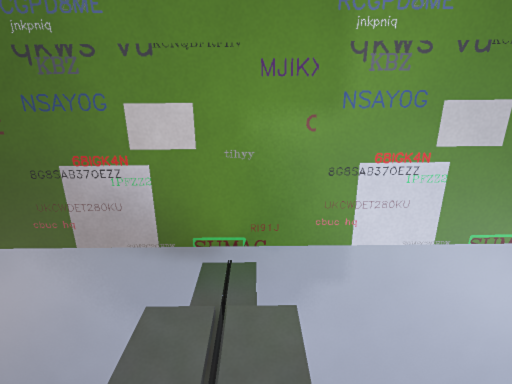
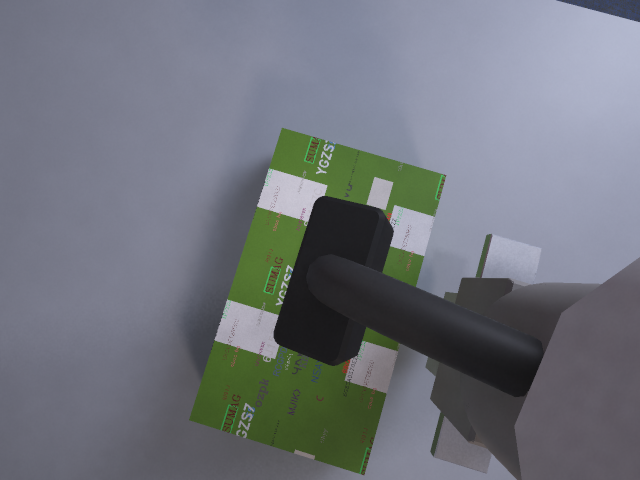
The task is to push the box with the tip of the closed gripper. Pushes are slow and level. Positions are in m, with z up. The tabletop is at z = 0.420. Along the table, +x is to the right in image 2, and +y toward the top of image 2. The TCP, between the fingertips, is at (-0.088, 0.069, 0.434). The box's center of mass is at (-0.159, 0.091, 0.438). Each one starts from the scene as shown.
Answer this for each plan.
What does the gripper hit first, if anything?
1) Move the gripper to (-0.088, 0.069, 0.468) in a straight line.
Nothing
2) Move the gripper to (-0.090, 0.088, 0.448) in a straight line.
Nothing
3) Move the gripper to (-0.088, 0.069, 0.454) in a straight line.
Nothing
